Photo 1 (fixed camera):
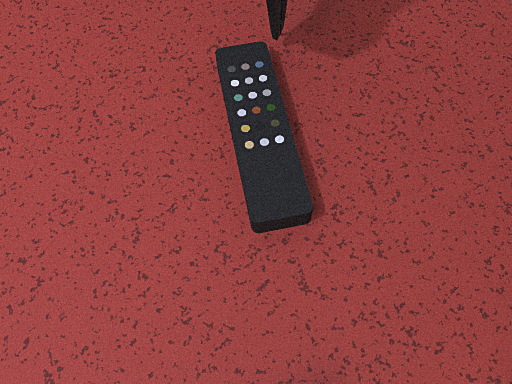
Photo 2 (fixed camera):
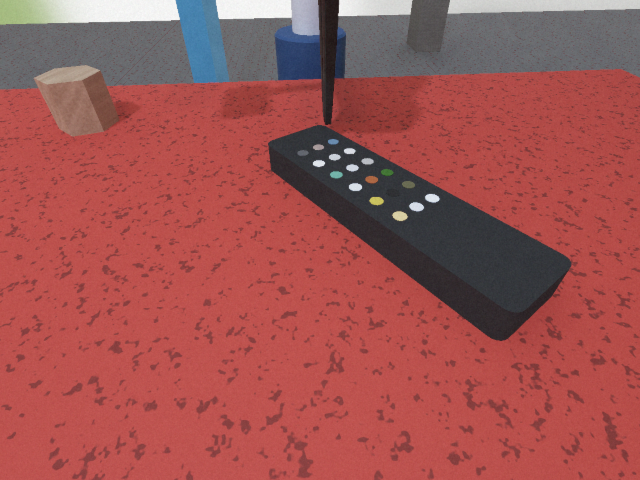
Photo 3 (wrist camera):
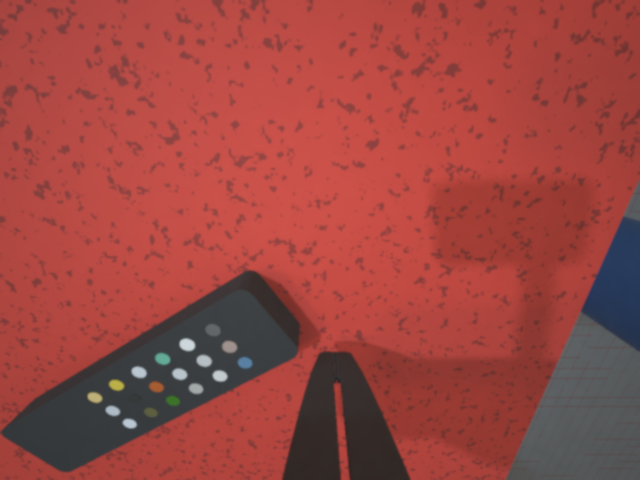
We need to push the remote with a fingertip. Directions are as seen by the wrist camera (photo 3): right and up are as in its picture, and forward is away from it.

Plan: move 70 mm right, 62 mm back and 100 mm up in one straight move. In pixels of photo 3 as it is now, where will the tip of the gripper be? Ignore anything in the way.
(585, 98)

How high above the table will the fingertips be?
34 mm

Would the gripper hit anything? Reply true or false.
false
